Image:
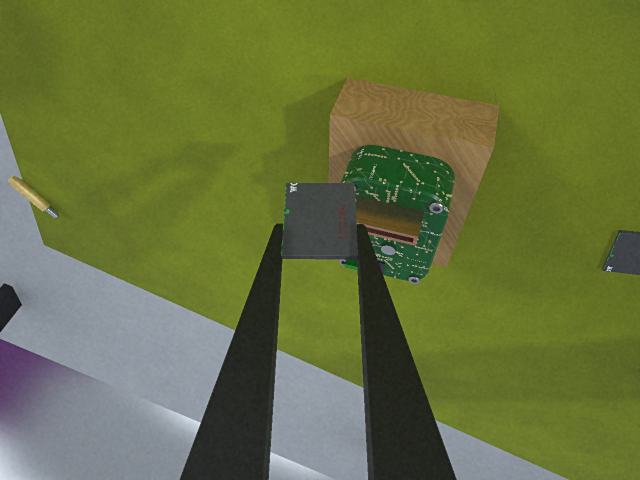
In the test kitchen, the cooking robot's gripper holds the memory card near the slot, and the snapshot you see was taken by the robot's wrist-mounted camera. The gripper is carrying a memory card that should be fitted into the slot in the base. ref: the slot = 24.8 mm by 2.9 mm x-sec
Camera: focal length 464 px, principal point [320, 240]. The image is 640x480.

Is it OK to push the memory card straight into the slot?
No. Tilt the memory card's rear end 17° left and 5° to the far side, pivoting on its leading end. Shift the memory card 28.2 mm right and 23.0 mm to the far side. Then slide it straight in.
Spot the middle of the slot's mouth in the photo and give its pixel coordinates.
[382, 233]
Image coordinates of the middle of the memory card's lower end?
[320, 184]
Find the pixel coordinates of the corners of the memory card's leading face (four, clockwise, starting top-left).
[286, 182], [354, 182], [353, 187], [286, 186]
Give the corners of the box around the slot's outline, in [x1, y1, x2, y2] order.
[352, 223, 413, 242]
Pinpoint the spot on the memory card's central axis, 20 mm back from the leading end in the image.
[319, 228]
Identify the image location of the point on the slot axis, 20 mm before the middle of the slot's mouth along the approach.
[370, 273]
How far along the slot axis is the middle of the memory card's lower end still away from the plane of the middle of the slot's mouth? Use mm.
6.8 mm
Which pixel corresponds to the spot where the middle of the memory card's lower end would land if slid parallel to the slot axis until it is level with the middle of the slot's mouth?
[325, 171]
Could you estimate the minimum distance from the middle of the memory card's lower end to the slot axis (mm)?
36.4
